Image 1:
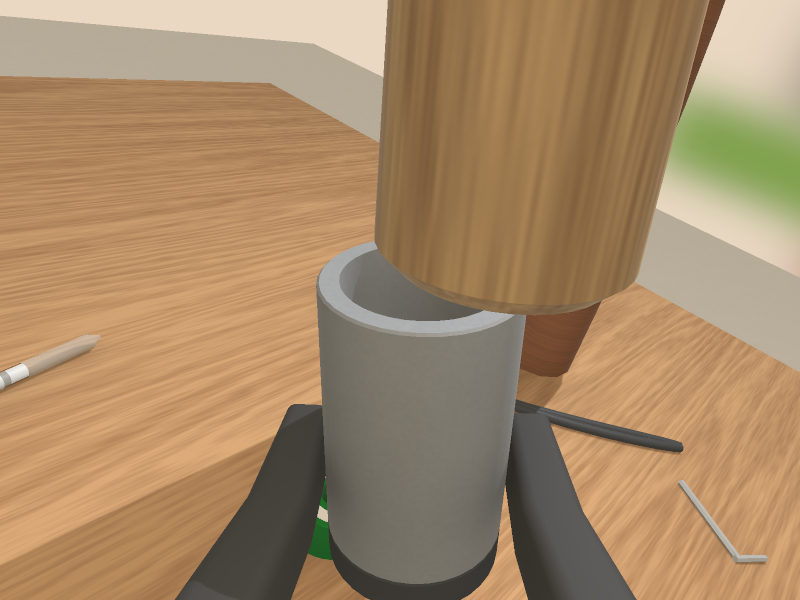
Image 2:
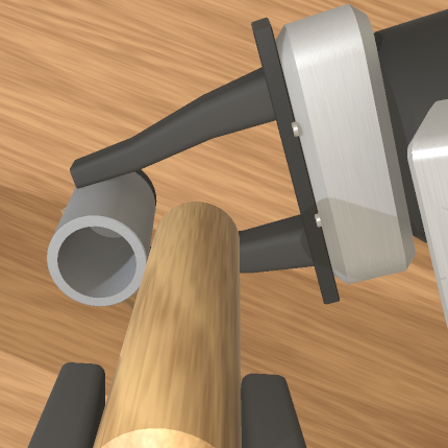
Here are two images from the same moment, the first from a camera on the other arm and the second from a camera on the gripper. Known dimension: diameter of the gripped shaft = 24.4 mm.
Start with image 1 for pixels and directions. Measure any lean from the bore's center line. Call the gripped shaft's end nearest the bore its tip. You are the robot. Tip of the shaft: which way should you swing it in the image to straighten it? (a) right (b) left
a
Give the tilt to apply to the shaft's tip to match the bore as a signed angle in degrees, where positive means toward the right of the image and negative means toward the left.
+3°
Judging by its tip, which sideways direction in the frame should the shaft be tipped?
Right
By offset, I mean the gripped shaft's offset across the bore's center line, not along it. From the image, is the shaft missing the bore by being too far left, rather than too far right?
No
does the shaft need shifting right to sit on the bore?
no
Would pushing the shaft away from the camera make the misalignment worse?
No
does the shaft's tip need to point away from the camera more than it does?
yes
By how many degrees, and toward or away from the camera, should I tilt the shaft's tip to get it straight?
2 degrees, away from the camera.
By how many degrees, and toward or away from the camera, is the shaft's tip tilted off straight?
2 degrees, toward the camera.
